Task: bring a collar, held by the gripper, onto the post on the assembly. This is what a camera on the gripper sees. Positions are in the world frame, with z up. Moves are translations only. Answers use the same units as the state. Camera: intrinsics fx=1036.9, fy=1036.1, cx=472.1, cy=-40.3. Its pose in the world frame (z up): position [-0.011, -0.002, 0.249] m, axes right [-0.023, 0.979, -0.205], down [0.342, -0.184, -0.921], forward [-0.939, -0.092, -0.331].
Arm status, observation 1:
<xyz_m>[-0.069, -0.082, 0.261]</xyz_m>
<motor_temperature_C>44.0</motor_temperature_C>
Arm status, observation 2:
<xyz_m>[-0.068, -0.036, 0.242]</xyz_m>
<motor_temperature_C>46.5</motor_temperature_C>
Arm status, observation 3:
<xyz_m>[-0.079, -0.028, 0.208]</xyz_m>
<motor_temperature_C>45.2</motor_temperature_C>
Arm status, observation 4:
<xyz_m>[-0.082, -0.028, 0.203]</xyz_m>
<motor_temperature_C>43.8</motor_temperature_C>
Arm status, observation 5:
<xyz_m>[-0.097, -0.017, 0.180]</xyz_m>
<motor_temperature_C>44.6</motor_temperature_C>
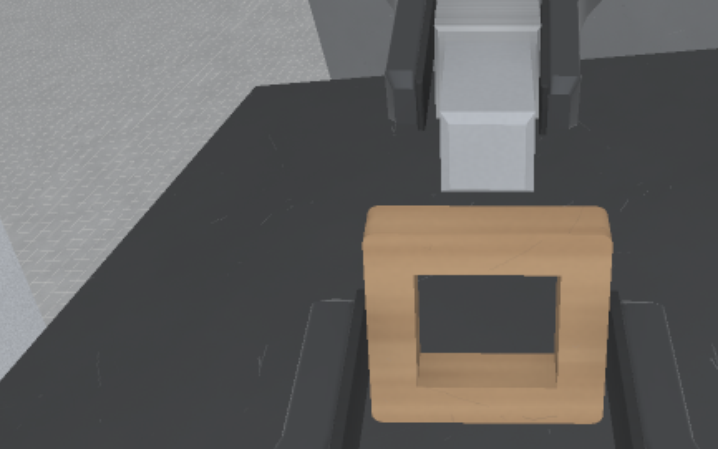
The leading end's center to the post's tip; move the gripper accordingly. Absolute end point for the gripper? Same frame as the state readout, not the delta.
[-0.123, -0.017, 0.181]
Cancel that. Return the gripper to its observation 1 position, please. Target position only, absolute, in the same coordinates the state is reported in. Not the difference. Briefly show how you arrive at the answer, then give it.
Now at [-0.097, -0.017, 0.180]
Move by [0.028, -0.065, 0.081]
x: -0.097 + 0.028 = -0.069
y: -0.017 - 0.065 = -0.082
z: 0.180 + 0.081 = 0.261
Final answer: [-0.069, -0.082, 0.261]
